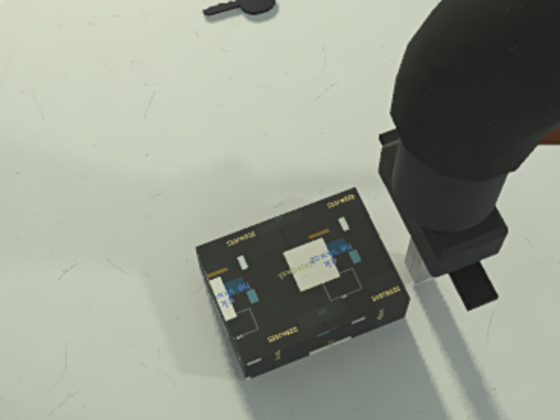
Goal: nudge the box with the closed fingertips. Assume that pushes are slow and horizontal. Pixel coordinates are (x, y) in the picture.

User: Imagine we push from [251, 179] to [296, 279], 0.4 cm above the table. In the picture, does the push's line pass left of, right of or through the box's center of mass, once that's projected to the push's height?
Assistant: Through it

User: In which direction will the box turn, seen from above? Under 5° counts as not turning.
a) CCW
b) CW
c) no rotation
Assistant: c
